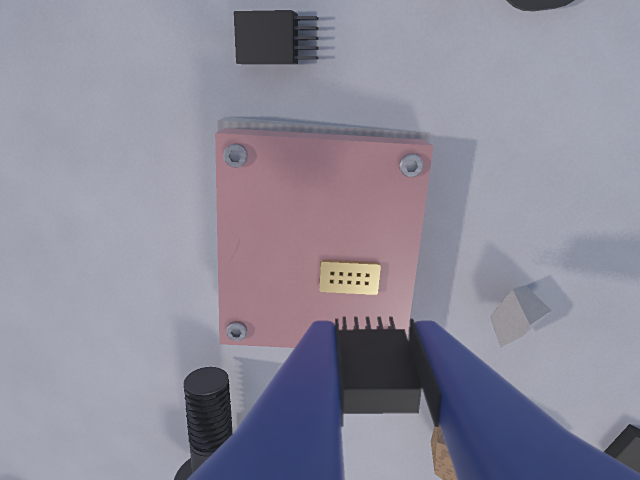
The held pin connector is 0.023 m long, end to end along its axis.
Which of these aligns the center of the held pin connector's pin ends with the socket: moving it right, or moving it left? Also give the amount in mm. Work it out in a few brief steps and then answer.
Leading end at x=367, y=322, socket at x=349, y=278
Gap along the axis ≈ 32.4 mm
Pushed straight in, it lands at x=356, y=265
Its miss has a component of 8.4 px right
Scale that way ≈ 3.48 px/mm
Offset = 8.4 / 3.48 = 2.4 mm
Answer: 2.4 mm left

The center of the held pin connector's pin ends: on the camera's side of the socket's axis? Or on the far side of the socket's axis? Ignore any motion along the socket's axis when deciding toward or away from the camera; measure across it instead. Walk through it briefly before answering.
Leading end at x=367, y=322, socket at x=349, y=278
Gap along the axis ≈ 32.4 mm
Pushed straight in, it lands at x=356, y=265
Its miss has a component of 11.9 px towards the camera
Scale that way ≈ 3.19 px/mm
Offset = 11.9 / 3.19 = 3.7 mm
Answer: Camera's side

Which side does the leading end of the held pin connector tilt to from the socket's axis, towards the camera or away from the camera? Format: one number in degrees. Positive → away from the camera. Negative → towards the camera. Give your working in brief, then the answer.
If it were straight, the held pin connector would be seen about 30° from end-on
It's seen about 35° from end-on
Its rear end leans 35 - 30 = 5° away from the camera, so its leading end points towards the camera
Answer: -5

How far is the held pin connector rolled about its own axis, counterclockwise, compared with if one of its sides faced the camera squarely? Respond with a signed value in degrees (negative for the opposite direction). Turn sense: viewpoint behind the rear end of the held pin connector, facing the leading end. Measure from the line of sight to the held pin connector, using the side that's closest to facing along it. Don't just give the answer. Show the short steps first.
Across its leading end, its midline runs from x=342, y=322 to x=391, y=322
Square to the camera, that would run from x=342, y=326 to x=391, y=318
So it's rolled about 11° clockwise
Answer: -11

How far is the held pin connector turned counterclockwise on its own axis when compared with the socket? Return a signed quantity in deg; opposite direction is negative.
+3

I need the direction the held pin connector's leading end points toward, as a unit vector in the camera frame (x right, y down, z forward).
[-0.01, -0.42, 0.91]

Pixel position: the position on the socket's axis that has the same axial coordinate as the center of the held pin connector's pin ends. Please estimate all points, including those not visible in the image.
x=358, y=338

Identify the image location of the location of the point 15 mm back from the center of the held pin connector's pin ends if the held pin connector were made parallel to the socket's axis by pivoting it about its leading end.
x=374, y=363
